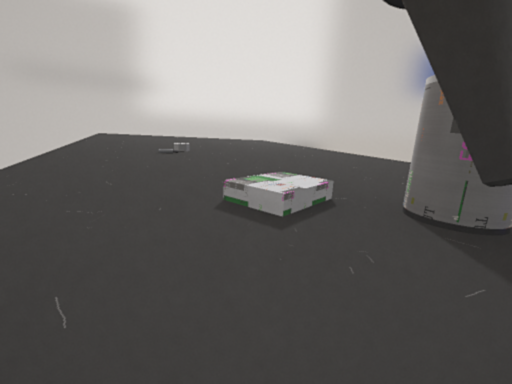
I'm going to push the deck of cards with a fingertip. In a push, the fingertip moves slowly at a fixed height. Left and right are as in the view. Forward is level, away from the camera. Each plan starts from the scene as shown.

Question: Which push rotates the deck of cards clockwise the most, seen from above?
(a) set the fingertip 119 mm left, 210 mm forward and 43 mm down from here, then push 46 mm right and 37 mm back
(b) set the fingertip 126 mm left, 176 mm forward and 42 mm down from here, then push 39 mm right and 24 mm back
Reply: (a)

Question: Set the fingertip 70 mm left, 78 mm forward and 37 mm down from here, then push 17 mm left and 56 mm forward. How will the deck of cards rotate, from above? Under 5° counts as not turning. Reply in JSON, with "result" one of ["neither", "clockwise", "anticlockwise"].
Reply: {"result": "clockwise"}

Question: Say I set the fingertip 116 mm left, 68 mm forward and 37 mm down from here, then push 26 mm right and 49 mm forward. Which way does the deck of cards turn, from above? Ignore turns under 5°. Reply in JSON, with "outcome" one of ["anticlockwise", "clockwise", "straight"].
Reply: {"outcome": "straight"}

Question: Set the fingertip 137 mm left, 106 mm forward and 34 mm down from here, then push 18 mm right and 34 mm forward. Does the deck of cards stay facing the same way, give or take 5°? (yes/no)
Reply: no

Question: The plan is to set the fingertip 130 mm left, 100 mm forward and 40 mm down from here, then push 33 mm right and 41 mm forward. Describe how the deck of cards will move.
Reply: It slides, and turns clockwise by about 20° (seen from above).

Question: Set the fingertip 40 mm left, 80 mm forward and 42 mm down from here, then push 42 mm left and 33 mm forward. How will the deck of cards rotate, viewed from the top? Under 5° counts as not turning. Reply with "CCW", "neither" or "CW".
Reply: CW

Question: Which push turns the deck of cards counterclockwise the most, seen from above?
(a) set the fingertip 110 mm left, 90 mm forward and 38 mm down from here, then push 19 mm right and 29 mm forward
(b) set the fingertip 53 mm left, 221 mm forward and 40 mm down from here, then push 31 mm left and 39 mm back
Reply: (b)
